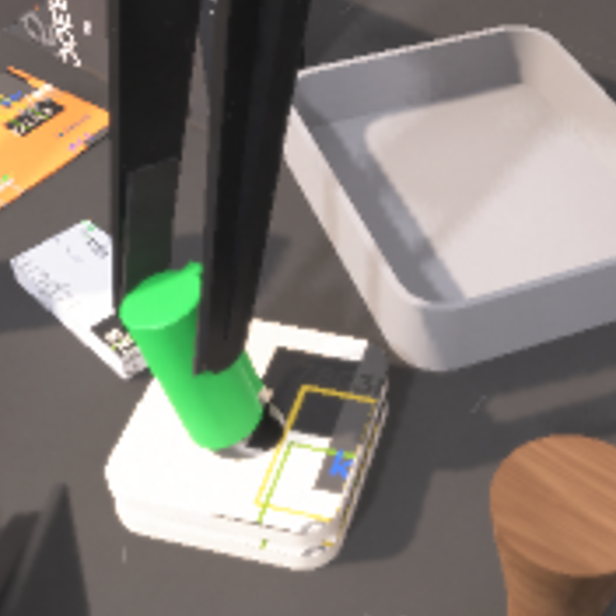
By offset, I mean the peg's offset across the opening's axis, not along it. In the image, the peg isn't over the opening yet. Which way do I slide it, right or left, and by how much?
Right, 3.9 mm

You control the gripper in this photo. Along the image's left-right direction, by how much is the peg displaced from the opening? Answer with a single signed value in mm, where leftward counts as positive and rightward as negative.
+3.9 mm

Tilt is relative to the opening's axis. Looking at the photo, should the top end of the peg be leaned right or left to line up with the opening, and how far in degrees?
Right, 13°

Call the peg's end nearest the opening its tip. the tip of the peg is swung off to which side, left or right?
right

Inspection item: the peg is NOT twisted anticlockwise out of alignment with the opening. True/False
True

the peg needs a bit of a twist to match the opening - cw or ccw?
ccw

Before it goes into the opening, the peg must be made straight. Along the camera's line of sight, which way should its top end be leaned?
Toward the camera

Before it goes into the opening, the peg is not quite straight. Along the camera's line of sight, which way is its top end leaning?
Away from the camera
